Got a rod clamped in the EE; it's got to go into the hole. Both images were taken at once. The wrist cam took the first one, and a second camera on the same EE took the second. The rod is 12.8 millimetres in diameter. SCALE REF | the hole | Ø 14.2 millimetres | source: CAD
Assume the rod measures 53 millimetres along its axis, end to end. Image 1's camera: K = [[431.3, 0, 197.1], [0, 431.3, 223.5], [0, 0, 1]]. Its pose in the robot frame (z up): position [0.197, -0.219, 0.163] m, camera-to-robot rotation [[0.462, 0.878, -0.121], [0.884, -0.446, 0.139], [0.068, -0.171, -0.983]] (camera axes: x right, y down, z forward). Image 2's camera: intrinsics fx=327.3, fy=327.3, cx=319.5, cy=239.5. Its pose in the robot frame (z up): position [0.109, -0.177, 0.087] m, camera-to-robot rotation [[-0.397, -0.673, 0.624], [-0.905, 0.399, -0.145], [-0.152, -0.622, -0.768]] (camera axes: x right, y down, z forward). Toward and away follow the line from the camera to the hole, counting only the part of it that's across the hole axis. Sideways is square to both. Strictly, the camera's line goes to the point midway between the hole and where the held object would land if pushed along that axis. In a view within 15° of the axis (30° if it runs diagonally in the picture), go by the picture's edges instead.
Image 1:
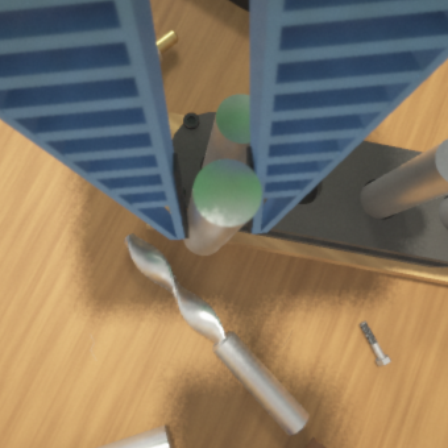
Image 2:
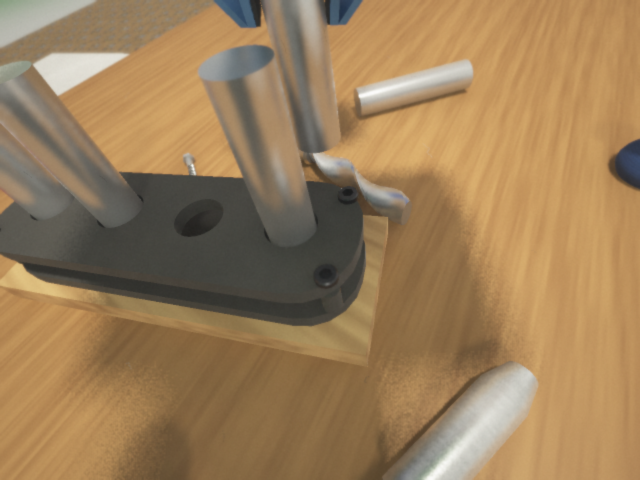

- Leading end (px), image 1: x=203, y=234
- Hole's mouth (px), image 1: x=301, y=183
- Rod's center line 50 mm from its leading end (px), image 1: x=225, y=196
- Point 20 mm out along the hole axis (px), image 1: x=322, y=165
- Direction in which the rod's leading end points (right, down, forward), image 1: [-0.07, 0.17, 0.98]
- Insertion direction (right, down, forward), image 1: [-0.07, 0.17, 0.98]
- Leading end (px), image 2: x=317, y=139
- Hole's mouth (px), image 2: x=198, y=217
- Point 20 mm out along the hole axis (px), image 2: x=161, y=158
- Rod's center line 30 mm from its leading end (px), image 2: x=295, y=15
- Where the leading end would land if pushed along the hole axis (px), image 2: x=322, y=164
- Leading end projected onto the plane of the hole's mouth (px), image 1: x=201, y=238
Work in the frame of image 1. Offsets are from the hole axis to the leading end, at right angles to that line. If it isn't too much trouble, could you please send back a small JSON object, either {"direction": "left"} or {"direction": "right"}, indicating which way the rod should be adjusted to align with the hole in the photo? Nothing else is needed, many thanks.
{"direction": "right"}
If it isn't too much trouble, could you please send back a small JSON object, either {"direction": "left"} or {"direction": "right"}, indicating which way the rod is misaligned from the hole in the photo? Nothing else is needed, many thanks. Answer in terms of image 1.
{"direction": "left"}
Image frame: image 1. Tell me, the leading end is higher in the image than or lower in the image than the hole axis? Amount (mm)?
Lower, 19.0 mm
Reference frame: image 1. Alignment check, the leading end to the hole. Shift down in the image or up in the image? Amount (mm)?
Up, 19.0 mm
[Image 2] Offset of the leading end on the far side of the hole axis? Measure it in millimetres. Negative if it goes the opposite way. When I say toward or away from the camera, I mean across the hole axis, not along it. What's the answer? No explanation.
+3.5
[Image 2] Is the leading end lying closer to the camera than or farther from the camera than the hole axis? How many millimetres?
Farther, 3.5 mm
